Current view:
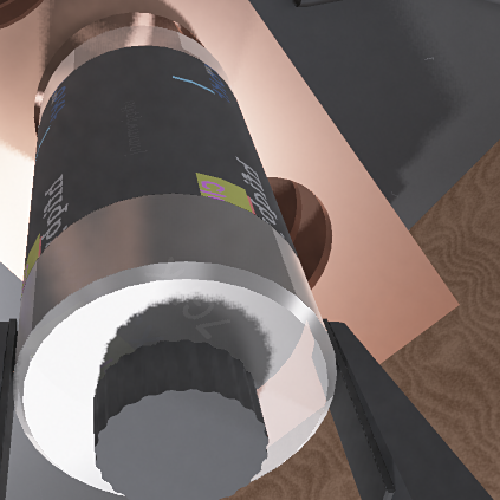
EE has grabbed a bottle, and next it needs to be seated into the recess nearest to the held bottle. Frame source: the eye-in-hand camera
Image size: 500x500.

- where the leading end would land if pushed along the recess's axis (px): (130, 111)
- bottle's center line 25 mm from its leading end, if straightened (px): (159, 148)
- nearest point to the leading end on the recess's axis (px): (135, 120)
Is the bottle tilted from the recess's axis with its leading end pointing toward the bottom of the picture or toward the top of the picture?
up
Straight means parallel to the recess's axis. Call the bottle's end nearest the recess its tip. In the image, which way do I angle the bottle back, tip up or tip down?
Tip down
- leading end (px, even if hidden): (137, 120)
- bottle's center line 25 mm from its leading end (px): (142, 158)
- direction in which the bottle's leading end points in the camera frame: [0.00, -0.59, 0.81]
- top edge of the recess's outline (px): (131, 12)
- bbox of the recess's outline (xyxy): [34, 12, 220, 199]
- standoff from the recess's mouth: 8.8 mm
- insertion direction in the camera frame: [-0.19, -0.49, 0.85]
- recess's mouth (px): (129, 111)
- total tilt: 12 deg
